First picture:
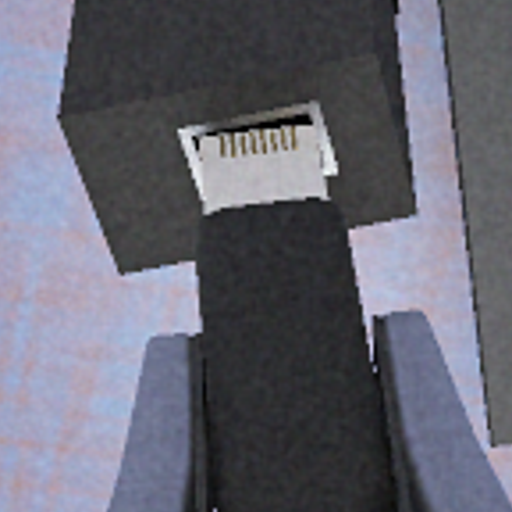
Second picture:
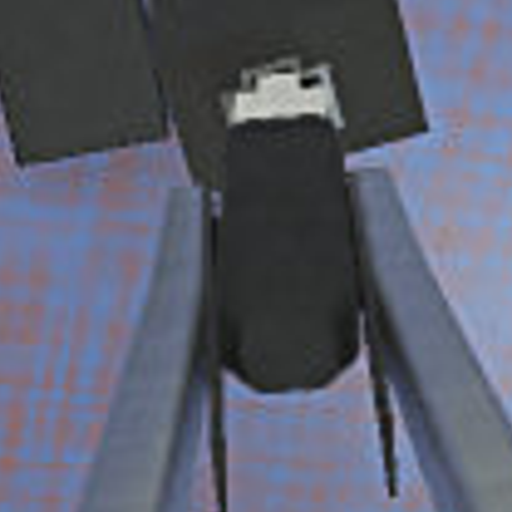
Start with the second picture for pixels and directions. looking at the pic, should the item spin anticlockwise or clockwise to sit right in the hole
anticlockwise
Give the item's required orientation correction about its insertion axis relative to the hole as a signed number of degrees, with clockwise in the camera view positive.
-10°
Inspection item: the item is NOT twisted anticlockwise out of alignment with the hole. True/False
True
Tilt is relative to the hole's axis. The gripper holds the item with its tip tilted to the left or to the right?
The tip is tilted to the right.
